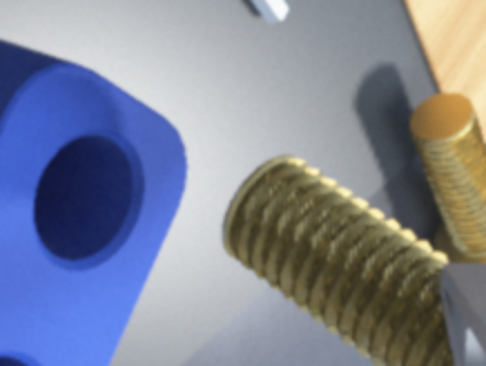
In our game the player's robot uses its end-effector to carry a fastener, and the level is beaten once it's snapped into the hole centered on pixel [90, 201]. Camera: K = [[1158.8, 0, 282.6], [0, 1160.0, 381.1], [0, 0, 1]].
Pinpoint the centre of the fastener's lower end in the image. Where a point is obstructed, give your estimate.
(261,205)

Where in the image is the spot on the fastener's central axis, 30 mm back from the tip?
(399,304)

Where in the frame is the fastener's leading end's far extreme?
(286,215)

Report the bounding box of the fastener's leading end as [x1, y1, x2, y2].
[221, 156, 299, 252]

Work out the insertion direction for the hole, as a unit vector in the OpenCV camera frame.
[-0.75, -0.36, 0.55]

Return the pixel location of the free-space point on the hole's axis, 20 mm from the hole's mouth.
(175,236)

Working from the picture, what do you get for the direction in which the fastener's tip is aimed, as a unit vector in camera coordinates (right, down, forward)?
[-0.72, -0.57, 0.41]

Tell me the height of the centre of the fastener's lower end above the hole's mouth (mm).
23 mm

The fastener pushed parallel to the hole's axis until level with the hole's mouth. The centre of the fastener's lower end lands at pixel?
(165,169)

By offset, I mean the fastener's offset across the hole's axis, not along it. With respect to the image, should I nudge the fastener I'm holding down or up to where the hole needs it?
down

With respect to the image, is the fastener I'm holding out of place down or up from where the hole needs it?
up

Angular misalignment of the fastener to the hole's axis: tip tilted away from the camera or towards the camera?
Towards

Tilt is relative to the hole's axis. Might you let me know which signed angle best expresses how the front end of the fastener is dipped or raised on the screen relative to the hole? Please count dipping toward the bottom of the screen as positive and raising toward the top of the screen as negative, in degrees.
-13°

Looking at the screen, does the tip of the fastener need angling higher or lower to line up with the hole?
Lower

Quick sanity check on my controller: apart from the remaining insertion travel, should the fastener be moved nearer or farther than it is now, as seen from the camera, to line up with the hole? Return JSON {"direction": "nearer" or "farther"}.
{"direction": "nearer"}

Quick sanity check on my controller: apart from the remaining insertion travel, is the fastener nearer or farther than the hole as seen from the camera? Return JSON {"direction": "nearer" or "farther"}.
{"direction": "farther"}

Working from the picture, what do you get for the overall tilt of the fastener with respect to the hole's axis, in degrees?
14°
